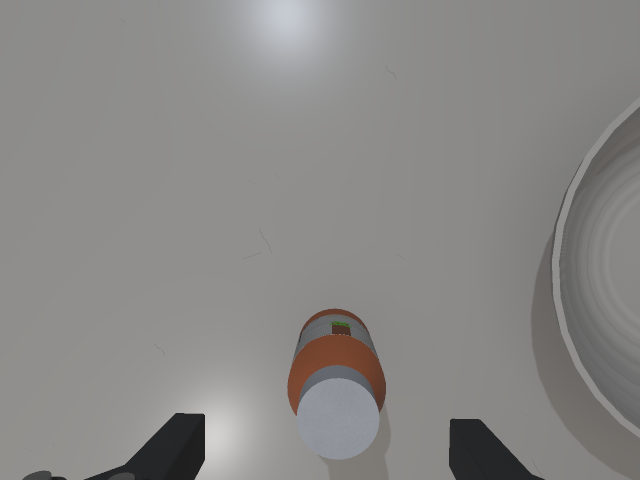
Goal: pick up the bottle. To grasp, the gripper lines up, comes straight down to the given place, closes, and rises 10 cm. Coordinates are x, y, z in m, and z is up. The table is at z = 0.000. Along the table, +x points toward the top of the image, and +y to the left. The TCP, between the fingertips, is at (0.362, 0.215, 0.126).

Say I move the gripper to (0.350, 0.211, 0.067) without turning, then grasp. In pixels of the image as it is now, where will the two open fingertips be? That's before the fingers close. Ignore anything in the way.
(258, 393) and (418, 396)

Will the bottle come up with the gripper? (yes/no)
yes

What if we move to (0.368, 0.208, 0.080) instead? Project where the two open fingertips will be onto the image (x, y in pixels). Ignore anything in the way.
(260, 357) and (434, 360)

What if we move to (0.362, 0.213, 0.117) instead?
(221, 422) and (448, 427)

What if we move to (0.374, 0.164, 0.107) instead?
(393, 365) and (607, 369)

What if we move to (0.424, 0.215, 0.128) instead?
(199, 189) and (454, 192)

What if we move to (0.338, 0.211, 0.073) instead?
(255, 430) and (420, 434)

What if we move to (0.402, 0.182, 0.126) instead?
(334, 280) and (586, 283)
